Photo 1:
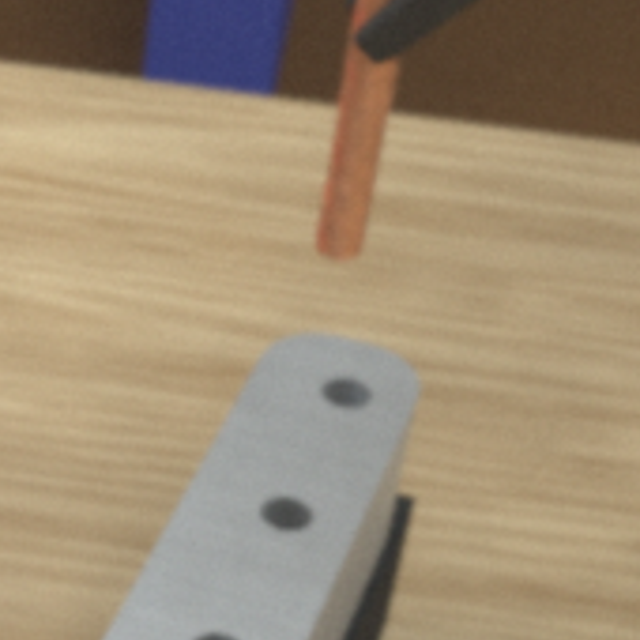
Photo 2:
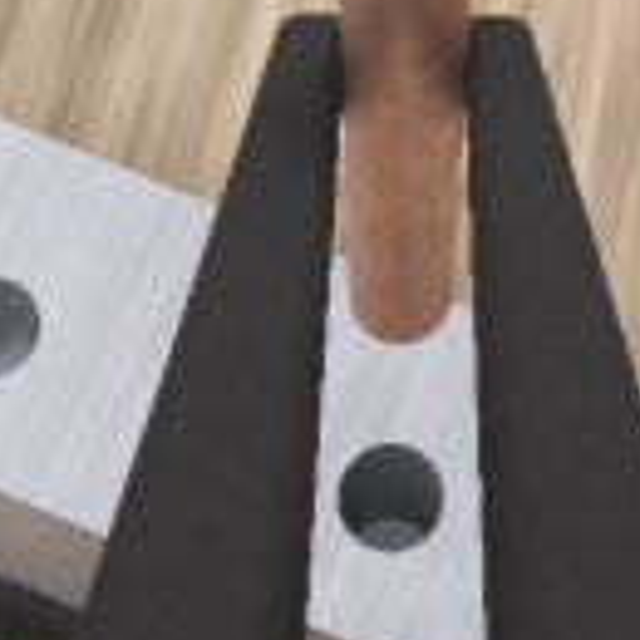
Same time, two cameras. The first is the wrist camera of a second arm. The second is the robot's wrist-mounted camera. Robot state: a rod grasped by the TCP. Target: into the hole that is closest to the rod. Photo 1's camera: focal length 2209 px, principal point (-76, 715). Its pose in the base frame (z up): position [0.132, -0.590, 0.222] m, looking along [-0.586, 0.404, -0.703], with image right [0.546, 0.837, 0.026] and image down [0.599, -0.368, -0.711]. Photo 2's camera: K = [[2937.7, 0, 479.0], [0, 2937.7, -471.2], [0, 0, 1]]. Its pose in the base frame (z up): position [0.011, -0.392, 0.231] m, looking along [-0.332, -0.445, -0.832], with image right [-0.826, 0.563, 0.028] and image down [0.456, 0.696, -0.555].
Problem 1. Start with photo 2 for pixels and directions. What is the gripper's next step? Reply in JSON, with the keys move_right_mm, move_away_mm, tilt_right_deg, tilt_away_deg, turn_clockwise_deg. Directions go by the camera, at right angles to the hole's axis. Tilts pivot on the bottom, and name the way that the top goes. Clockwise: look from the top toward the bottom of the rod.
{"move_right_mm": -0.4, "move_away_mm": 0.4, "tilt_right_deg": 0, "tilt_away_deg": 0, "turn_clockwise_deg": 0}
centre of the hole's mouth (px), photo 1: (286, 514)
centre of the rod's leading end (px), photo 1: (337, 250)
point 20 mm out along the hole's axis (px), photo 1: (310, 381)
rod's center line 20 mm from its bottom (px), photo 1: (367, 86)
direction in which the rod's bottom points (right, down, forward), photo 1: [-0.03, 0.71, 0.70]
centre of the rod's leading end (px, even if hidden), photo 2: (400, 296)
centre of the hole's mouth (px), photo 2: (390, 497)
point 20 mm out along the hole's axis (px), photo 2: (391, 396)
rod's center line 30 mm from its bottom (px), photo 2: (404, 55)
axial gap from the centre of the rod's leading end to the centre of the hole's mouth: 38 mm
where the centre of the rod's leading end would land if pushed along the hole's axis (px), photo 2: (397, 504)
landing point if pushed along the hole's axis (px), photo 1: (289, 512)

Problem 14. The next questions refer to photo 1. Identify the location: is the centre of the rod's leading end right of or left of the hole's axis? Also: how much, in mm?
0 mm
